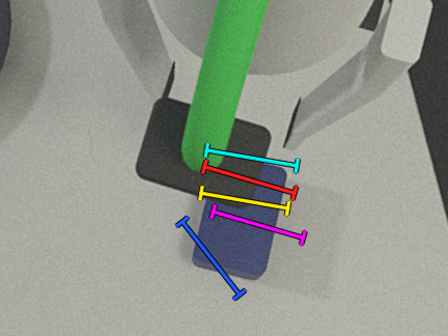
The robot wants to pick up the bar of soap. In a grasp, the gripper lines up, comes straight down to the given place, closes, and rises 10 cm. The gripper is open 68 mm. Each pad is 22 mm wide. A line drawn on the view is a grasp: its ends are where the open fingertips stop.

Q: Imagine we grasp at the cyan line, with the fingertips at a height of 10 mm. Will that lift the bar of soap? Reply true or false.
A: false
